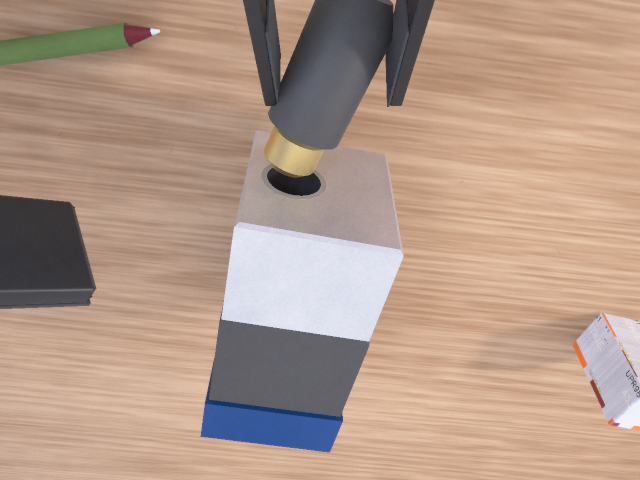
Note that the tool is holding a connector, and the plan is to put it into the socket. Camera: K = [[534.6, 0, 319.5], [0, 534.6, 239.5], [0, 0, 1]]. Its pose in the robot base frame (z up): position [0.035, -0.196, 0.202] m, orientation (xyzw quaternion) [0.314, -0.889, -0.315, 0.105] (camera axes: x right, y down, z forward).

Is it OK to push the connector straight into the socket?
Not yet. Tilt the connector's tail end 12.4 deg left and 4.2 deg toward the camera, pivoting on its leading end. Move the connector 3.3 mm right and 2.1 mm toward the camera. Then slide it straight in.

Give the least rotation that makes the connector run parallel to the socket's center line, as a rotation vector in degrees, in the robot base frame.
[-3, -2, 13]

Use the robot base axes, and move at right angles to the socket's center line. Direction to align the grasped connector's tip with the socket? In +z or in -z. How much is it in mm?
2.3 mm +z

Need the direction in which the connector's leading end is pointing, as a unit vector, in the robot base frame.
[-0.25, 0.97, 0.06]

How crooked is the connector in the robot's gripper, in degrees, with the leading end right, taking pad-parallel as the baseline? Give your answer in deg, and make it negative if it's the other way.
-24.4
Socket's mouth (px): (294, 179)
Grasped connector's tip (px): (286, 166)
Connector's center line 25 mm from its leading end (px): (319, 94)
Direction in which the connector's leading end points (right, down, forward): [-0.41, 0.74, 0.53]
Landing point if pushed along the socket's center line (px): (284, 174)
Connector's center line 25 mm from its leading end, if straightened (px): (300, 90)
